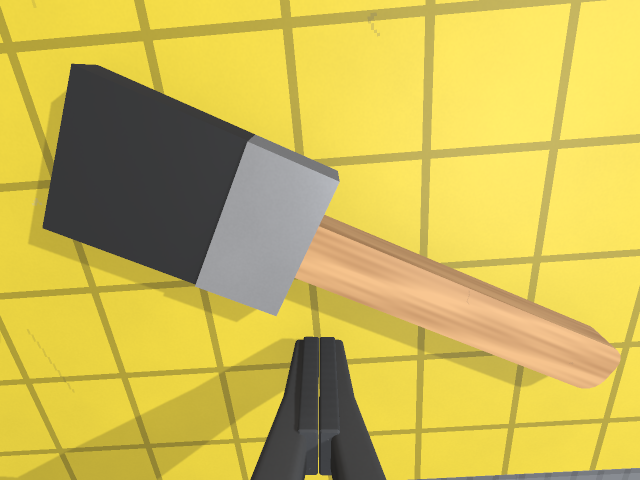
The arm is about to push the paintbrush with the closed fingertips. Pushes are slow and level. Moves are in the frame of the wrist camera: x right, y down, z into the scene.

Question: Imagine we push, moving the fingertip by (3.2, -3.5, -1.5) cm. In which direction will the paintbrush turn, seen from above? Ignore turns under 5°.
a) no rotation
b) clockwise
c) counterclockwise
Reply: c
